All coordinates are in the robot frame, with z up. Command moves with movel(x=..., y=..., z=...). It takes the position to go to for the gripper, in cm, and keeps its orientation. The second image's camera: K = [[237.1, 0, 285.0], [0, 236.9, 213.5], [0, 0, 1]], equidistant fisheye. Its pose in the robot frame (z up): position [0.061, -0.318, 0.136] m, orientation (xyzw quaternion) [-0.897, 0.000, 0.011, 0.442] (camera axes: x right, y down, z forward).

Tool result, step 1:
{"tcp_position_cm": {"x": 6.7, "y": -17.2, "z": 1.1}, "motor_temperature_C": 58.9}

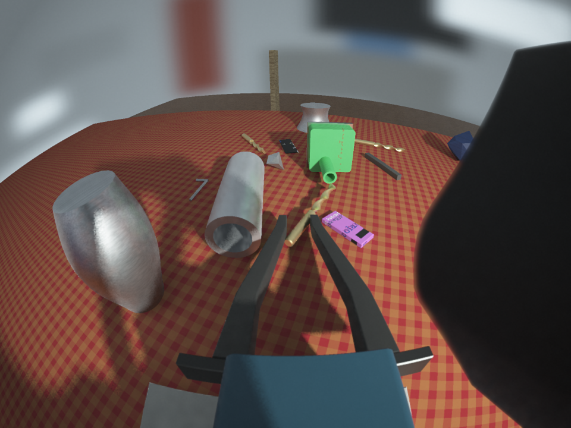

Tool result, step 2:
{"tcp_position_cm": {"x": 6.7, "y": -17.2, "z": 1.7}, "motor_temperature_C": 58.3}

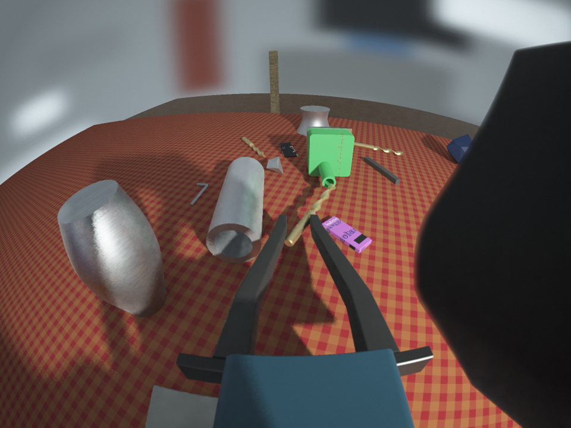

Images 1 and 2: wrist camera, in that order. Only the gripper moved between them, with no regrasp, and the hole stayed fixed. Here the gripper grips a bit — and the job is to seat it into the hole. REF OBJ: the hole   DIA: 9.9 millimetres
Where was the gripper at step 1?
{"x": 6.7, "y": -17.2, "z": 1.1}

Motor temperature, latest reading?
58.3 C

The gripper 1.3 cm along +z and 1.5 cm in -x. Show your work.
Now at {"x": 6.7, "y": -17.2, "z": 1.7}
Move by {"x": -1.5, "y": 0.0, "z": 1.3}
x: 6.7 - 1.5 = 5.2
y: -17.2 + 0.0 = -17.2
z: 1.7 + 1.3 = 3.0
Answer: movel(x=5.2, y=-17.2, z=3.0)
